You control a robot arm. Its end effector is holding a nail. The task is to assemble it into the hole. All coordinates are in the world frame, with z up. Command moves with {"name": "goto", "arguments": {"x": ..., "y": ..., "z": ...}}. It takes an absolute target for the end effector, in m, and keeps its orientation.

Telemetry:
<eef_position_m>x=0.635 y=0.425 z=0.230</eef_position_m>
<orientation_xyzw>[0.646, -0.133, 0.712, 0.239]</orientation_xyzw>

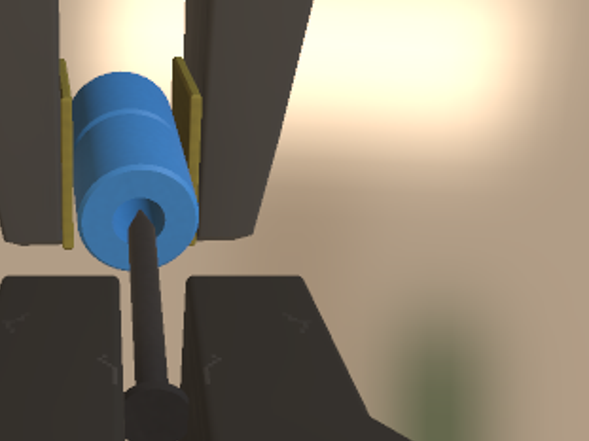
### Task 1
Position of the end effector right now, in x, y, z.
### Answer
x=0.635 y=0.425 z=0.230
